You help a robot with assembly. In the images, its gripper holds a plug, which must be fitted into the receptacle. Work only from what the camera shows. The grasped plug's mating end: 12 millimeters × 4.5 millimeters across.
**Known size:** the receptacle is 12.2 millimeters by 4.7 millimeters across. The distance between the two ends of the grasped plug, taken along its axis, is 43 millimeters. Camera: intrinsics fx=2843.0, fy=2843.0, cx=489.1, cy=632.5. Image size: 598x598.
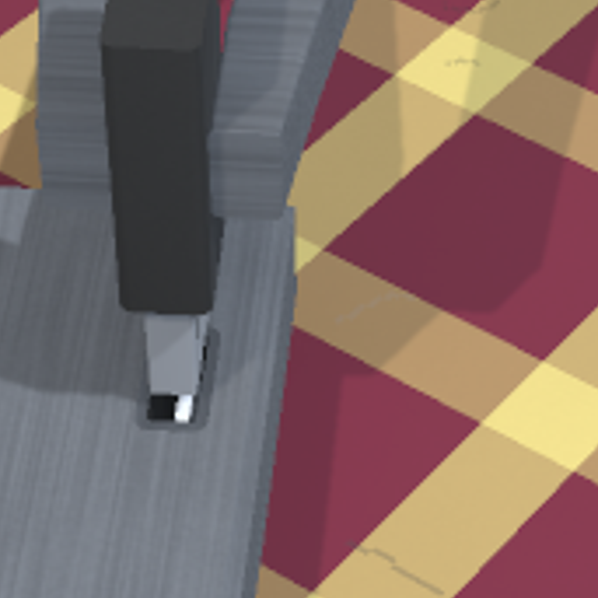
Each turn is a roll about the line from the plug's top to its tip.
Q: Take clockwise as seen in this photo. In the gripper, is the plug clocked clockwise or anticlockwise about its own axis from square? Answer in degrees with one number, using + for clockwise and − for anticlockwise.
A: 0
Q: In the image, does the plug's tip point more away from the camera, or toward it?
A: Away
